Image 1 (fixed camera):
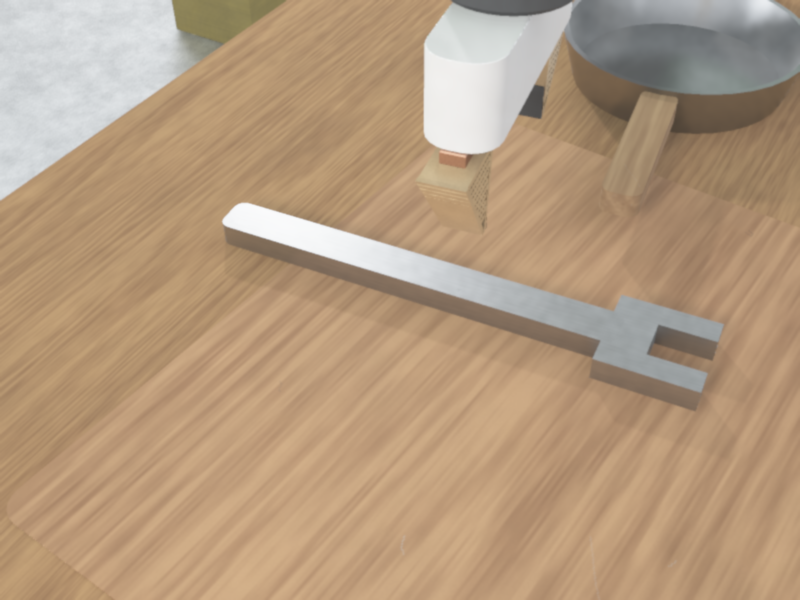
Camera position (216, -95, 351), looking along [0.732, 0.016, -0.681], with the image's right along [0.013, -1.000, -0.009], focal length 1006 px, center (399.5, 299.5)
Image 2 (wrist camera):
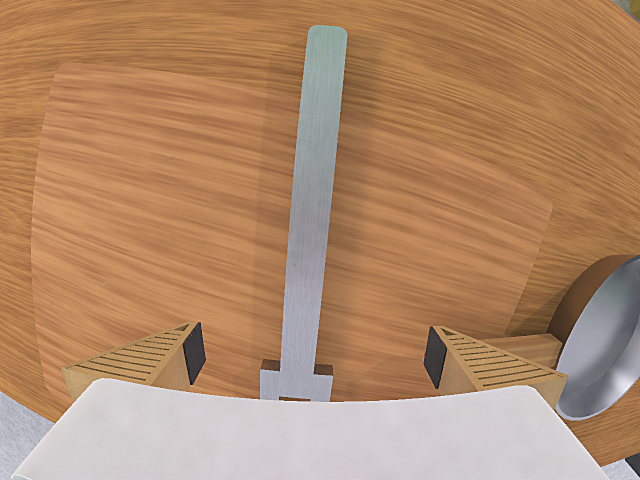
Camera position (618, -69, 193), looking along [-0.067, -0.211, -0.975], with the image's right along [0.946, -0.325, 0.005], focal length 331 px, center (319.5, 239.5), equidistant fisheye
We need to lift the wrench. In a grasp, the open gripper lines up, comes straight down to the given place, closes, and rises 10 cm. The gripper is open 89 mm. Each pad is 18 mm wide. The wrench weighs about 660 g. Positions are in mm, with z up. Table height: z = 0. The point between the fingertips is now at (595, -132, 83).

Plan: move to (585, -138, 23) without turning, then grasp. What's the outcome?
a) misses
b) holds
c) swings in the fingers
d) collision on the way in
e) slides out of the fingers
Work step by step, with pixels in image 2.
Open fingertips: (226, 302) and (382, 306)
Their height above the table: 23 mm
Way in: clear.
Between the pads: nothing. They close 10 mm short of it.
Answer: a

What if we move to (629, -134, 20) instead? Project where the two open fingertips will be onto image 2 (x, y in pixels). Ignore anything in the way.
(293, 271) and (448, 272)

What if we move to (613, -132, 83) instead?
(242, 331) and (466, 330)

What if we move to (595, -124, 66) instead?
(206, 307) and (411, 311)

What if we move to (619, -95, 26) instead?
(250, 212) and (420, 216)

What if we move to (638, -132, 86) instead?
(304, 316) and (521, 310)

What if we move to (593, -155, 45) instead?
(241, 343) and (410, 345)

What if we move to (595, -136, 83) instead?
(207, 350) and (428, 353)
